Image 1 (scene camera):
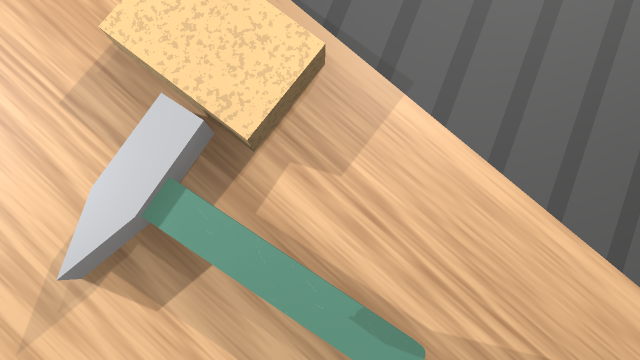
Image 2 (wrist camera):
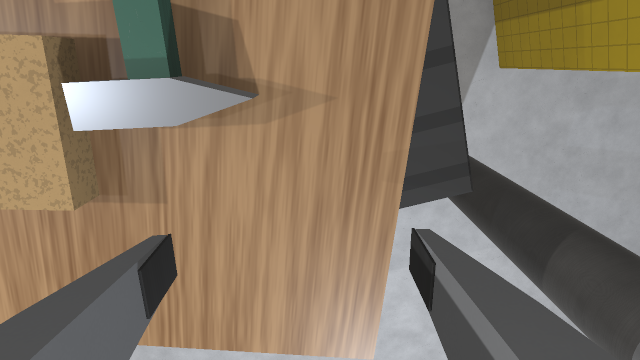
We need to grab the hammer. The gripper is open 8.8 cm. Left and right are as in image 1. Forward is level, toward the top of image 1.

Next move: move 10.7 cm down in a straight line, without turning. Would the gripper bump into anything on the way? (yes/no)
no
